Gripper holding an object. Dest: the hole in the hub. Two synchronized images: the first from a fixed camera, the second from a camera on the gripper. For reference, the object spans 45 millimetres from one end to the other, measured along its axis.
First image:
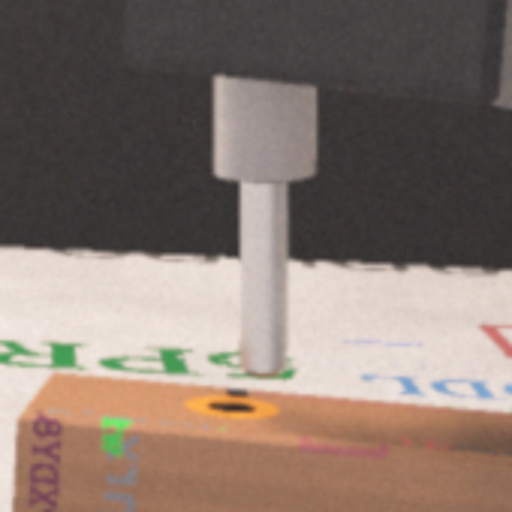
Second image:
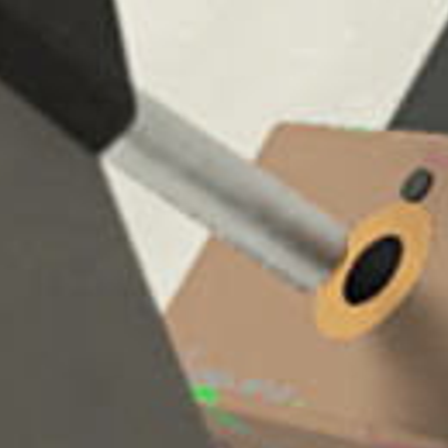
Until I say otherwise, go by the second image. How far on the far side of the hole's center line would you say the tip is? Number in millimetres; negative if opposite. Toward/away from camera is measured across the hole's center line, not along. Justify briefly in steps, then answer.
The second image: tip at [329, 263], hole at [373, 270]
The first image: tip at [263, 373], hole at [232, 407]
Let g be the gap along the axis, d the offset away from the second image's camera, and s the offset downward in the second image
s ≈ 1.1 mm
In the second image it looks 1.8 mm out along the axis: 0.87 g + 0.49 d = 1.8
In the first image it looks 2.5 mm across the axis (right is positive): -0.94 d - 0.34 s = 2.5
Solving: g = 3.8 mm, d = -3.1 mm
=> -3.1
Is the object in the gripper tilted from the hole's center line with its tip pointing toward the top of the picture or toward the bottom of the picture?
up
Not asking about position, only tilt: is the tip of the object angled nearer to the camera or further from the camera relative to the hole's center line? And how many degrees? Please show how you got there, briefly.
Tip at [329, 263]
10 mm back along its center line: [174, 159]
If it were straight, that would be at [186, 148]
The difference has a component of 3.2 px further from the camera
At about 9.04 px/mm, that's 3.2 / 9.04 = 0.4 mm
Its rear end leans asin(0.4 / 10) = 2° that way, so its tip points nearer to the camera
=> 2° nearer
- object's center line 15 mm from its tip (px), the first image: [264, 206]
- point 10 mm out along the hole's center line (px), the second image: [233, 157]
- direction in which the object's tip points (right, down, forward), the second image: [0.80, 0.56, 0.21]
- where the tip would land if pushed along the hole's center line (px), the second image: [383, 307]
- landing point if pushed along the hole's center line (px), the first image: [260, 415]
